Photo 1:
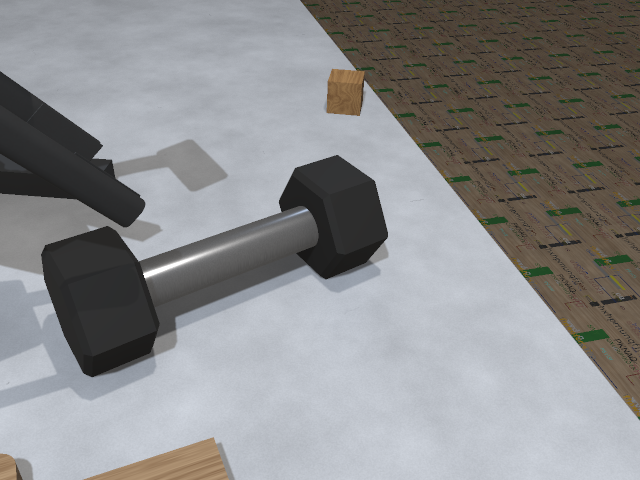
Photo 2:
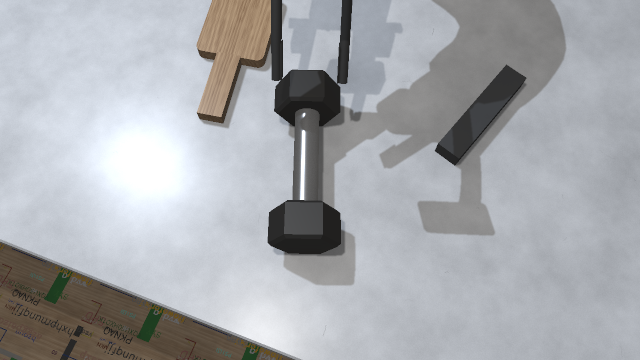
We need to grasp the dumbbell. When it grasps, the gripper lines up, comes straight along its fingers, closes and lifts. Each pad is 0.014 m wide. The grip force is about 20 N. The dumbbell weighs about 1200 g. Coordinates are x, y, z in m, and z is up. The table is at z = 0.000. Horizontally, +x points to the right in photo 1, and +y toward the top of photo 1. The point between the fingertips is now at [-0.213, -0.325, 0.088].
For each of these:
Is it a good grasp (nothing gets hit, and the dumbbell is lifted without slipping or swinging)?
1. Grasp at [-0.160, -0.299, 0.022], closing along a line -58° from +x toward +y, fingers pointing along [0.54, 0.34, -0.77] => Yes.
